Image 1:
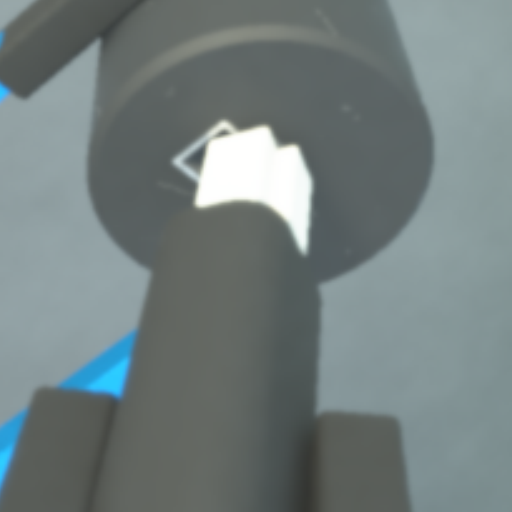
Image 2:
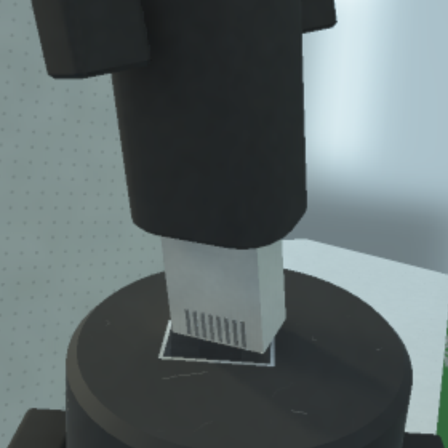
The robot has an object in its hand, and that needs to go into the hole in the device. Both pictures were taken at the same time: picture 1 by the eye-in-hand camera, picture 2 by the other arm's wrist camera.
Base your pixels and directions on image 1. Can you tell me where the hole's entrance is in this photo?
[237, 172]

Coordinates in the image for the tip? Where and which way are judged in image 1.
[256, 173]

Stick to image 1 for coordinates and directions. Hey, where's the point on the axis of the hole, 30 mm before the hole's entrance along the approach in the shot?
[255, 392]

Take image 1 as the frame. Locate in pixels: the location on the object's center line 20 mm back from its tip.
[237, 304]

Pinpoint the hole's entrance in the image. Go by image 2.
[219, 342]

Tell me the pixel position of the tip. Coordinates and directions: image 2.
[229, 326]

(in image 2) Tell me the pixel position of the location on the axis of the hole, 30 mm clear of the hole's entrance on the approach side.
[237, 89]

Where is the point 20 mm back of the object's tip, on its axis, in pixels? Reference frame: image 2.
[216, 173]

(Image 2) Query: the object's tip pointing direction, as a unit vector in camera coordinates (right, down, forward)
[0.04, 0.93, 0.38]

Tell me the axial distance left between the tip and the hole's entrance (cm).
0.10 cm

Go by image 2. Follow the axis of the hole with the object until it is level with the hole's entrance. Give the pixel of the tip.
[229, 334]

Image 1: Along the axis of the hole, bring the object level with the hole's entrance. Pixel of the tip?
[256, 168]

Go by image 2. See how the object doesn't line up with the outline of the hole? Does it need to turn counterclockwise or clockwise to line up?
counterclockwise

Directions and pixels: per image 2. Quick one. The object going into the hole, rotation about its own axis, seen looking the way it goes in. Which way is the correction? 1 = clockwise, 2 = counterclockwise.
2

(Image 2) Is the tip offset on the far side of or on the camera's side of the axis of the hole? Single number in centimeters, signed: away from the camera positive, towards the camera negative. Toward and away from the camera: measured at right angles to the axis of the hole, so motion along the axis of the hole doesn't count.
0.19

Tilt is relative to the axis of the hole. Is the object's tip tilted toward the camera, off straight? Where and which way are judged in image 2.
No.

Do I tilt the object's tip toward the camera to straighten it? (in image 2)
Yes.

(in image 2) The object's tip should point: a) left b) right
a

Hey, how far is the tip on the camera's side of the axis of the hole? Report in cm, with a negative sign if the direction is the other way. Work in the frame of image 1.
0.04

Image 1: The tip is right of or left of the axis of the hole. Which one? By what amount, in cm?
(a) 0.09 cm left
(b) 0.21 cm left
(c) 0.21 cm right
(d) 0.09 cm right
c

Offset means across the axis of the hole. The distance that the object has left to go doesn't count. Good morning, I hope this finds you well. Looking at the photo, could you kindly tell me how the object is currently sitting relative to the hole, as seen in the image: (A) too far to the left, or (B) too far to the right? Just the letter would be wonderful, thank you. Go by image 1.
B
